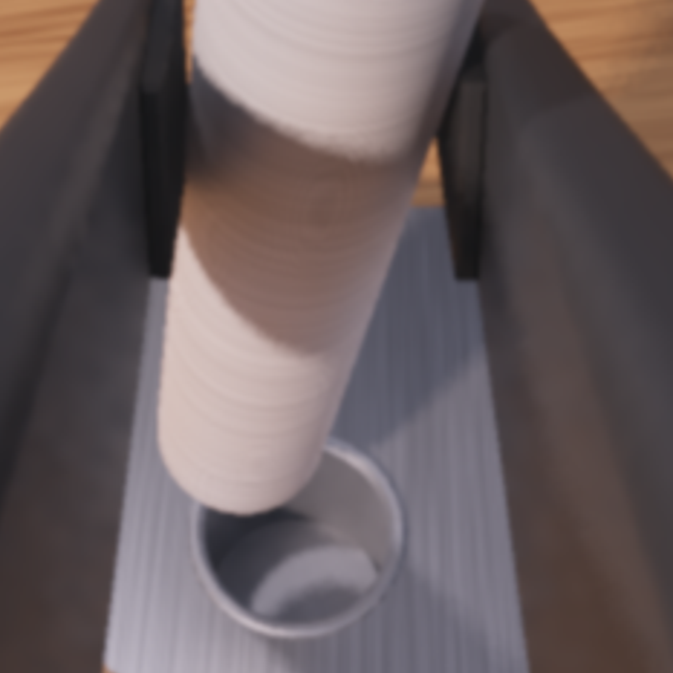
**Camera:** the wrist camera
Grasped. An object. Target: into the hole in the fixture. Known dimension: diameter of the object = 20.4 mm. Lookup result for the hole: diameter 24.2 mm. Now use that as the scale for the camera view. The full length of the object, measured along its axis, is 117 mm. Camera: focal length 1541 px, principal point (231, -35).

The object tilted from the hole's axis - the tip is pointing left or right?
Left

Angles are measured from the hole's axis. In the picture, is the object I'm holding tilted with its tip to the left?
Yes

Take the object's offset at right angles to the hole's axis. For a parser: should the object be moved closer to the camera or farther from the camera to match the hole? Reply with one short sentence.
It should be moved closer to the camera.

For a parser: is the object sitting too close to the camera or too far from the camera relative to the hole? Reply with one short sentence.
It is too far from the camera.

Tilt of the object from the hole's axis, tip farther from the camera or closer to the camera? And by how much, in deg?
11° farther

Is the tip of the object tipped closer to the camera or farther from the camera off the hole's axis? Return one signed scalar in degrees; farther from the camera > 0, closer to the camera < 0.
11
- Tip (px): (241, 427)
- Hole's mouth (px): (295, 526)
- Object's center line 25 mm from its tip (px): (258, 348)
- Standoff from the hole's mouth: 21.3 mm
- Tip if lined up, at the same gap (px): (293, 441)
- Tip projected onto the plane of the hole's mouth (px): (247, 512)
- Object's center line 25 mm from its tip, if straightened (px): (233, 309)
